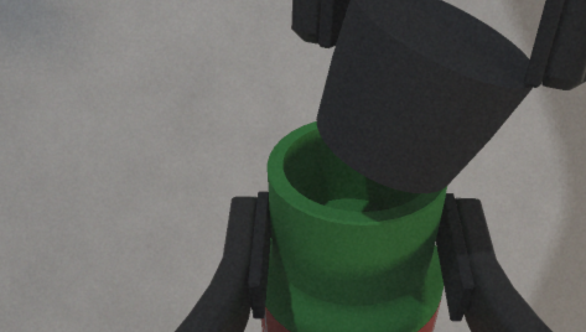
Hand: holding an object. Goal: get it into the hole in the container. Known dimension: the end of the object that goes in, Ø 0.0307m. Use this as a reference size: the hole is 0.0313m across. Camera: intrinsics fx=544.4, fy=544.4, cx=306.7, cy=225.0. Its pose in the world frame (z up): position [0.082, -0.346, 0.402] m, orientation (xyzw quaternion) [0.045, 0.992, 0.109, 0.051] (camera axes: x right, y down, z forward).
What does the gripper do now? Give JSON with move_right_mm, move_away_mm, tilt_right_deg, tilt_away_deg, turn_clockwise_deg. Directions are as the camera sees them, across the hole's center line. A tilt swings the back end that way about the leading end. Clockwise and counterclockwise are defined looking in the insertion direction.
{"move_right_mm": -5.1, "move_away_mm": 7.7, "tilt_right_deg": -20, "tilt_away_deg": -4, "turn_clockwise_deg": 0}
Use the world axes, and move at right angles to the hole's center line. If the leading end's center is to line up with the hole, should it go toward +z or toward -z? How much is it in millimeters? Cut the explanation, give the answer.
-z, 6.8 mm
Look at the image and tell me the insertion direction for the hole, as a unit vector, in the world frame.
[0.13, 0.86, -0.49]
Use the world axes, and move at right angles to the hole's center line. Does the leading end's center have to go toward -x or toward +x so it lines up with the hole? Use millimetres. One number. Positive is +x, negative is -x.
4.3
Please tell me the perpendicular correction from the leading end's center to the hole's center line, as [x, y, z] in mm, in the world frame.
[4.3, -4.5, -6.8]
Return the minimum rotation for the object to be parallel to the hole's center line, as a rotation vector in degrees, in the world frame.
[-1, 10, 18]
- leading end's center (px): x=385, y=143
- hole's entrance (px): x=357, y=162
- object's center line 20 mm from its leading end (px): x=438, y=45
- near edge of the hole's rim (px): x=351, y=211
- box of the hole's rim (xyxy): [283, 123, 433, 211]
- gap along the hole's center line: 10.4 mm
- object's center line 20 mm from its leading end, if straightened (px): x=397, y=38
